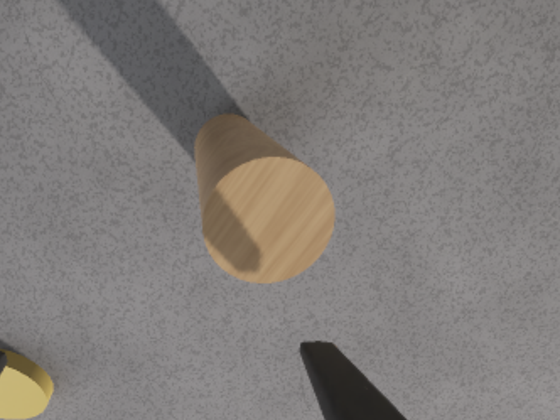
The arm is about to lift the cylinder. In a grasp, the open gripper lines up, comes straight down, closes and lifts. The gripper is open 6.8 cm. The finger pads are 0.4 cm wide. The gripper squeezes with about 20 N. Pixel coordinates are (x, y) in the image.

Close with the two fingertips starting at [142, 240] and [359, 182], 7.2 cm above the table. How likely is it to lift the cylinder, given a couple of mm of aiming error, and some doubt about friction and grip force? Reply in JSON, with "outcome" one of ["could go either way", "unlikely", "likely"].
{"outcome": "could go either way"}
